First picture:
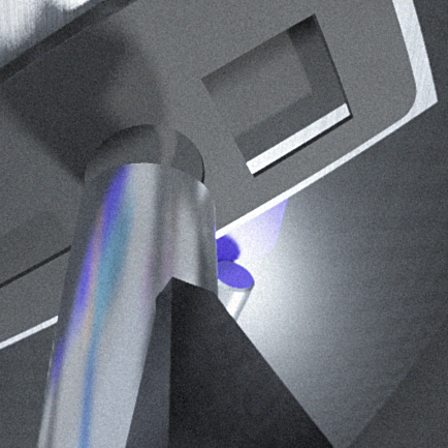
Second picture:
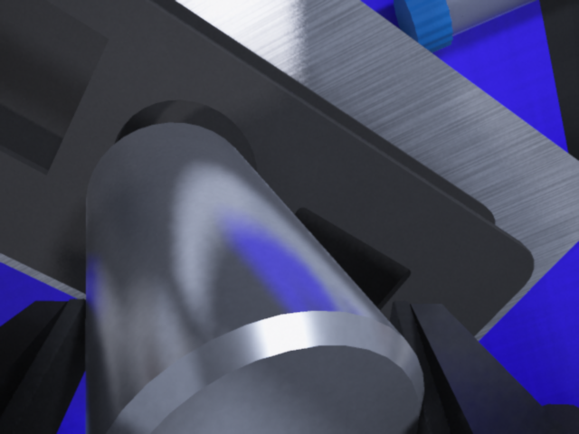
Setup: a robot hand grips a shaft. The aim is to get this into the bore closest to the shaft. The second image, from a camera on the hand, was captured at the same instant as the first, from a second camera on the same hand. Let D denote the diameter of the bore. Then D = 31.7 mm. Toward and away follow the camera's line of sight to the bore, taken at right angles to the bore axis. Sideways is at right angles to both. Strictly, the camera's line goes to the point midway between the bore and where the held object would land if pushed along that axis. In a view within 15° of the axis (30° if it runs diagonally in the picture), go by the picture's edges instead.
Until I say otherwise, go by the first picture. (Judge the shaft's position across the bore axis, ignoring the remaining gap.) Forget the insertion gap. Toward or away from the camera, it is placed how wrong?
Too much toward the camera
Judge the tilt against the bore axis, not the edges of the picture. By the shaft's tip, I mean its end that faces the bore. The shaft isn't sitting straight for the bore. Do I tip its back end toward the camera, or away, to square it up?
Toward
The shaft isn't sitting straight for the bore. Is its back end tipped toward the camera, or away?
Away
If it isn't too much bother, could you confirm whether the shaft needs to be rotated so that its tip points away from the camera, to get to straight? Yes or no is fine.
Yes
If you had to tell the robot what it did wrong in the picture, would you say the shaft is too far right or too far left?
I'd say it's too far left.
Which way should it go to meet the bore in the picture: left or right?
Right
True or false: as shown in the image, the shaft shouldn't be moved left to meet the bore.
True
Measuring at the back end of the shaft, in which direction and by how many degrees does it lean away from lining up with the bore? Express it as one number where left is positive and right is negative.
+14.7°
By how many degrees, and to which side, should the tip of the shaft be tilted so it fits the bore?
14.7° to the left
